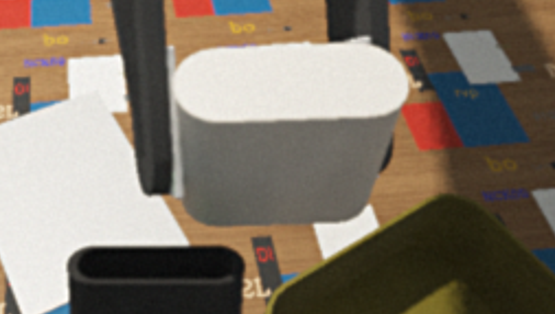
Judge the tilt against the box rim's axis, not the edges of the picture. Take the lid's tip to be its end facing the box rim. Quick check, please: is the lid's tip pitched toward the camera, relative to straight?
No
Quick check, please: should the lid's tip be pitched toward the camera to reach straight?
Yes
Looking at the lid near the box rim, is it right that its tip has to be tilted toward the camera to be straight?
Yes
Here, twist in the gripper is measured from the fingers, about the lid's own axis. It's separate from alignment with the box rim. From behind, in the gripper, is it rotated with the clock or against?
with
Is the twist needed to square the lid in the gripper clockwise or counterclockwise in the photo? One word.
counterclockwise
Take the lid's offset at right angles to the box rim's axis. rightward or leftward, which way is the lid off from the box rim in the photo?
rightward
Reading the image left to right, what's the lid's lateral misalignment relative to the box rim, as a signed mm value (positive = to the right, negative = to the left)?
+19 mm
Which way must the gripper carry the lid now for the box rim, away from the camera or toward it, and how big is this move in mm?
Toward the camera, 16 mm.
